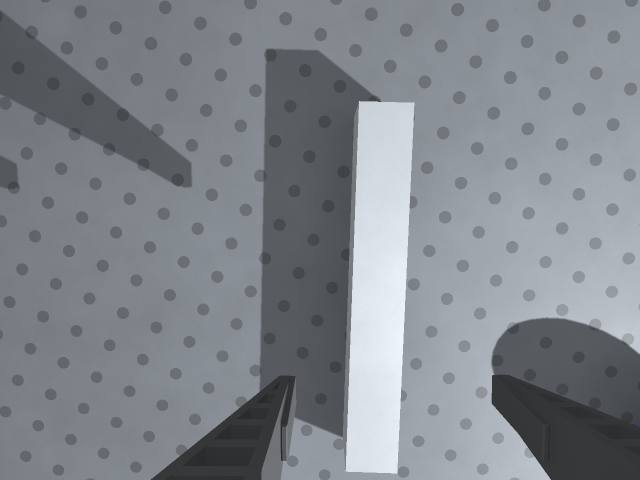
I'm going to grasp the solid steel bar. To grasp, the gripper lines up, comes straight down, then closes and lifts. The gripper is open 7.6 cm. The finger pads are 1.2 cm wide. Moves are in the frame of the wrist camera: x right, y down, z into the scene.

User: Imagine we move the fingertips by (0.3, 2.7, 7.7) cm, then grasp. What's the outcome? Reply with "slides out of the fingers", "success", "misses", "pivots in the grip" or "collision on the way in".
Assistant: pivots in the grip

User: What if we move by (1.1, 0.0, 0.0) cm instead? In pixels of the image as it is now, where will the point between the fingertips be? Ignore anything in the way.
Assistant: (421, 389)

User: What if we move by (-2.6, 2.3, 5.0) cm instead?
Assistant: (325, 396)

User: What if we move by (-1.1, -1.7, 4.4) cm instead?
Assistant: (354, 320)

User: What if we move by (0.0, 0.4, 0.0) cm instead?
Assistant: (393, 399)

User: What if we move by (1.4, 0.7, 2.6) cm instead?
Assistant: (412, 382)

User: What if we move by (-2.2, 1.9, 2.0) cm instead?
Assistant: (334, 414)

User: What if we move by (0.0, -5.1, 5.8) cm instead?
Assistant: (372, 254)

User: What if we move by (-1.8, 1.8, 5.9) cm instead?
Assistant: (339, 379)
